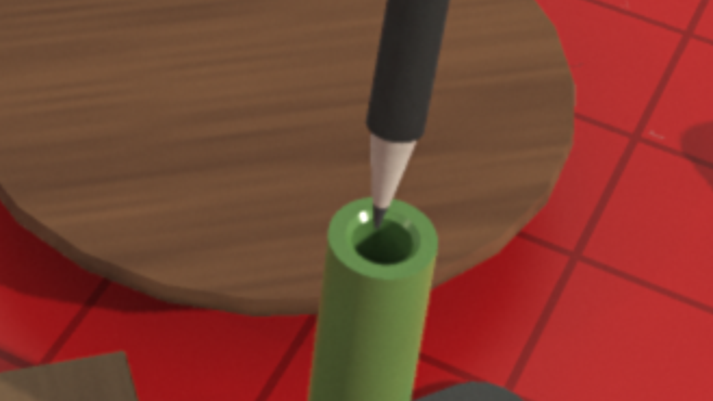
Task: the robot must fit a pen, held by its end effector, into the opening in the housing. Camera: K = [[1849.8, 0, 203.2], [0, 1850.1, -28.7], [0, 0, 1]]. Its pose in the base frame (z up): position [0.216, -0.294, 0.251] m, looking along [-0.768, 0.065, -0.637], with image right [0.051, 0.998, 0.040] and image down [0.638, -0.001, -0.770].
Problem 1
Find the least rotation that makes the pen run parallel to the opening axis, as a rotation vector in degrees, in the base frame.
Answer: [4, 9, 0]
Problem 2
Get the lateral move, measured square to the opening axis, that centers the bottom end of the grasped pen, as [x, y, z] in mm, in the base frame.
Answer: [-4.6, 2.1, 0.0]
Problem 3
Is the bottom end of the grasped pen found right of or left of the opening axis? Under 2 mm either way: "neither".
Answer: neither
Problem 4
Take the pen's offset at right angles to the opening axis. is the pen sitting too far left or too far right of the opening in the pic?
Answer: too far left
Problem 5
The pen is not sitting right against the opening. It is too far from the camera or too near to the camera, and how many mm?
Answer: Too near to the camera, by 5.0 mm.
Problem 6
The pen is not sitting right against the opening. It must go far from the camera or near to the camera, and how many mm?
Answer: Far from the camera, by 5.0 mm.
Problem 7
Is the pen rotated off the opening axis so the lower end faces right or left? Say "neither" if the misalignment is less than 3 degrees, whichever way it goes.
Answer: neither
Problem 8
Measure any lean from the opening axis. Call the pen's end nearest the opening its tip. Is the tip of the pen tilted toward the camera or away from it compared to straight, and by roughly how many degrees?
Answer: Toward the camera, 9.3°
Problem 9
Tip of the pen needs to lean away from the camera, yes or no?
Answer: Yes
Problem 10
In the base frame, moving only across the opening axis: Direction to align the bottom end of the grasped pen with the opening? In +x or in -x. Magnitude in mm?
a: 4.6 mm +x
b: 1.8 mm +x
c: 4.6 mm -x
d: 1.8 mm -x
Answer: c
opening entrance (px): [383, 237]
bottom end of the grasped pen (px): [376, 227]
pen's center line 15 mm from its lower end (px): [394, 129]
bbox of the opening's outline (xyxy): [352, 214, 414, 260]
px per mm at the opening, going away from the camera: 5.7
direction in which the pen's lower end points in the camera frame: [-0.10, 0.86, 0.51]
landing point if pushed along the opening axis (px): [370, 264]
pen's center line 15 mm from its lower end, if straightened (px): [388, 141]
